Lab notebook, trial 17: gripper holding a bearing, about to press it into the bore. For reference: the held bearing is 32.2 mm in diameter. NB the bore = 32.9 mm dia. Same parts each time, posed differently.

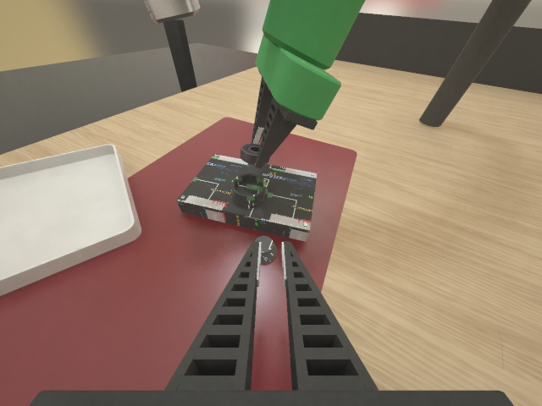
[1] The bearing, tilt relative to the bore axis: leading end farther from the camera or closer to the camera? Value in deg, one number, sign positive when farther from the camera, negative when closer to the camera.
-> -9
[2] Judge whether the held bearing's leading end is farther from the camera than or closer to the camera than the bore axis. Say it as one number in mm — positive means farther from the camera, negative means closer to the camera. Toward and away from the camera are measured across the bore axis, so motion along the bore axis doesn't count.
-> +20.2
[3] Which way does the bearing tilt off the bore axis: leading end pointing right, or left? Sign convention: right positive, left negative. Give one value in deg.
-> -7
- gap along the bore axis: 20.6 mm

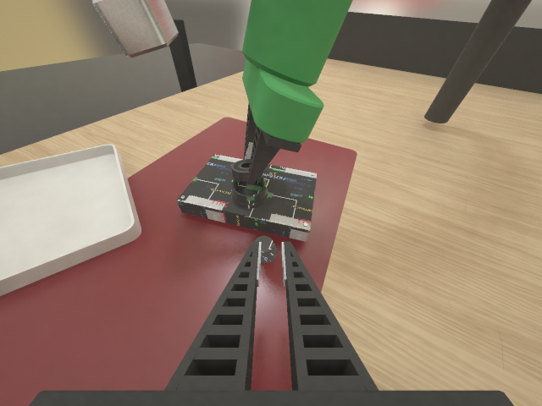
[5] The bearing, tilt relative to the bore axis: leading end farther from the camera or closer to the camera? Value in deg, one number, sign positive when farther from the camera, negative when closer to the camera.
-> -11
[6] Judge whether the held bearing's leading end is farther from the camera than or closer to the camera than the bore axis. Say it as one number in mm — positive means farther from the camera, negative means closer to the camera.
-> +5.8
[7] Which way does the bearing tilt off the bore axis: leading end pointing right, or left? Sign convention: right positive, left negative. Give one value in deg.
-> +3
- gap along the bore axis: 10.2 mm

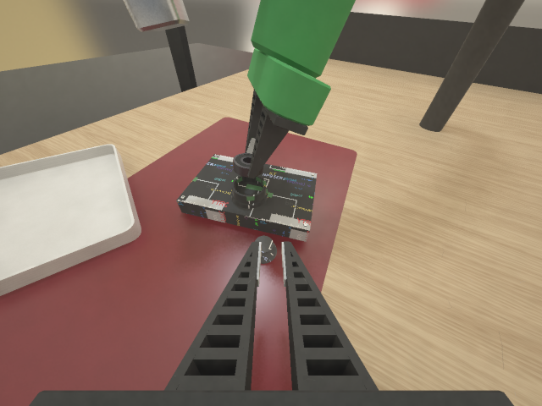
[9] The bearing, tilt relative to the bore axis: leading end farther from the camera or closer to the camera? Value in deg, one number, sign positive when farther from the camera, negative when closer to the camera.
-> -5
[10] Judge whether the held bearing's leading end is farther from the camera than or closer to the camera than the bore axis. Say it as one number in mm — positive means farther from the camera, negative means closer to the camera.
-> +8.0
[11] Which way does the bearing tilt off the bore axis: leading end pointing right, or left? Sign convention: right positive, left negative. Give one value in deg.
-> -5
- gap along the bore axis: 15.4 mm

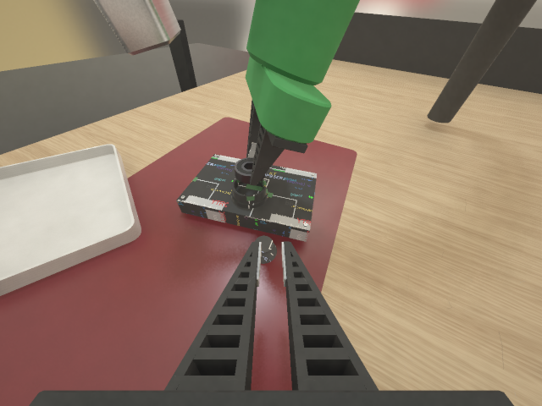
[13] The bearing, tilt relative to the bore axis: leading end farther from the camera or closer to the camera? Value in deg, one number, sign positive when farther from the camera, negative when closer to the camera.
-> 0
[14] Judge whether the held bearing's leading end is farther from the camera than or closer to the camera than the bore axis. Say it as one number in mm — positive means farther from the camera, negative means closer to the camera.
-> +3.1
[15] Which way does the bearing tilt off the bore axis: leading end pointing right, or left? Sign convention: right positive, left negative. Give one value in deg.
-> 0
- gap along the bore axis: 12.1 mm

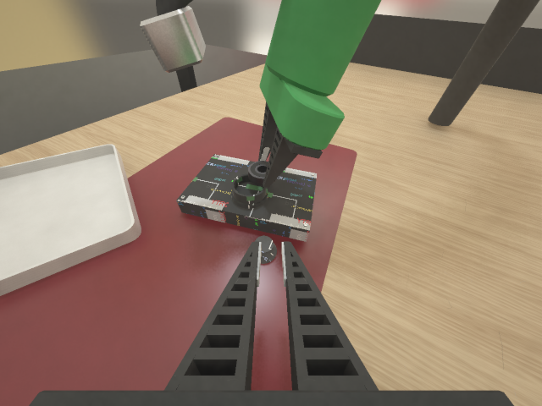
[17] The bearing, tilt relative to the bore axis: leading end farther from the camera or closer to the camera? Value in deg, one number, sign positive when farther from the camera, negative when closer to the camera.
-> 0
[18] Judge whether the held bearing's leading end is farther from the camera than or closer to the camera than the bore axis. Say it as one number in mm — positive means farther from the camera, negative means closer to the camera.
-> +10.3
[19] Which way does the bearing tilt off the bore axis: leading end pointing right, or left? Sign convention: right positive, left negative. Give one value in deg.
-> 0
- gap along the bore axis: 3.1 mm

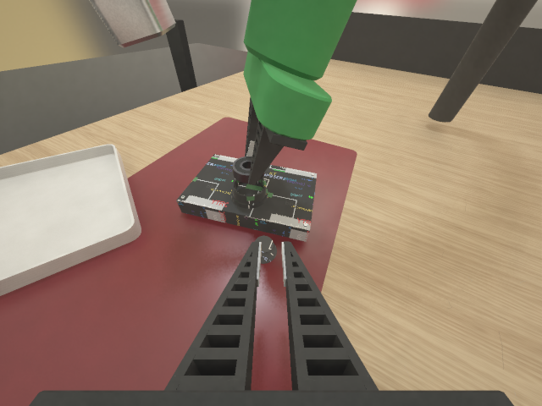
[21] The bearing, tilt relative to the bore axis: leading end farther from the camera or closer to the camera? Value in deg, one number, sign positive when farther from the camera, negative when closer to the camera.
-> 0
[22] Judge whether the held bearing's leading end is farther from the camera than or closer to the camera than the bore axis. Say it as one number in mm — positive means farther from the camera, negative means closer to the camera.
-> +0.1
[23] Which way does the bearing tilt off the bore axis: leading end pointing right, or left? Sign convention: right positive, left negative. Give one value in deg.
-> 0
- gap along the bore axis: 15.6 mm
